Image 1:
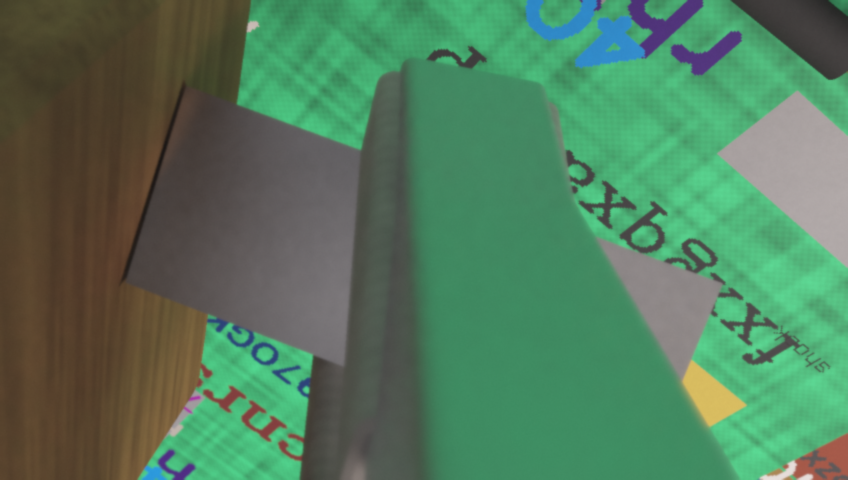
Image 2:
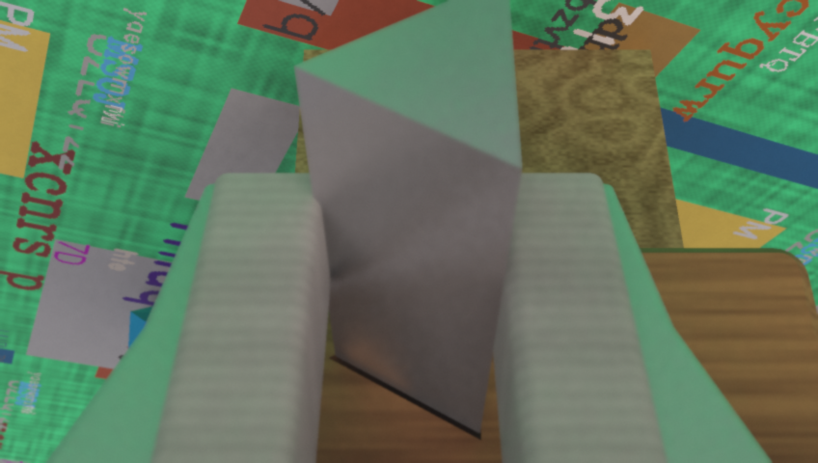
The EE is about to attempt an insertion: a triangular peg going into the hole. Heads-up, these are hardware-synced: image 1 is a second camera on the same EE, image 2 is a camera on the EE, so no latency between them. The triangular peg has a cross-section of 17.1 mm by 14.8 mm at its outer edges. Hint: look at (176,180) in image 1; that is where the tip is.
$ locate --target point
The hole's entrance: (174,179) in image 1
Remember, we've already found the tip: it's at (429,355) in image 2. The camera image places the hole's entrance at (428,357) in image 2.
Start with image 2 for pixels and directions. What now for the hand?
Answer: It's lined up and straight, so slide it straight in.
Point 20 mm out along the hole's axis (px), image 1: (391,262)
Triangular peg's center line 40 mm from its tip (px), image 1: (618,346)
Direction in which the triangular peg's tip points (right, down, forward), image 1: [-0.93, -0.35, 0.07]
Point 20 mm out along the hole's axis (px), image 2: (431,260)
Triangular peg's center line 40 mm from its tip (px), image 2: (439,112)
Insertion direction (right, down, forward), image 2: [0.00, 0.53, 0.85]
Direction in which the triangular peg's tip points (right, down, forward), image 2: [0.00, 0.54, 0.84]
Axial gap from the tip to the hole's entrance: 0.2 mm
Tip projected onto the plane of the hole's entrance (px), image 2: (429,356)
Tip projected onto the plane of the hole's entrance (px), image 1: (174,180)
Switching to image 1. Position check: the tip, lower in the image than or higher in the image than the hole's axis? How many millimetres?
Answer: 0.0 mm
